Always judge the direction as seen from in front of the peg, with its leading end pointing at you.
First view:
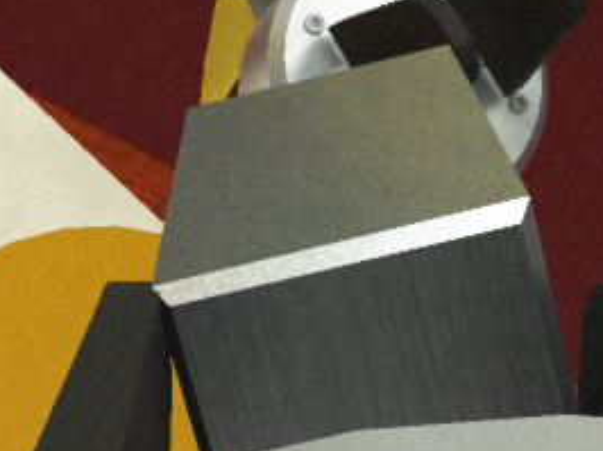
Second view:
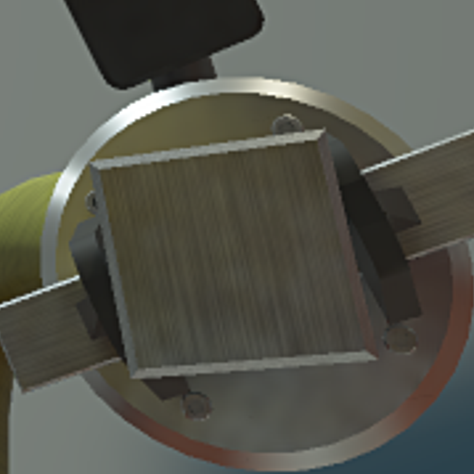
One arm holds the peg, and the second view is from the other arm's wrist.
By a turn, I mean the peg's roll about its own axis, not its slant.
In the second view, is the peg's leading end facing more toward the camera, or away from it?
toward

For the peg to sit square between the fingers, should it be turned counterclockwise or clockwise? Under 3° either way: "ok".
counterclockwise
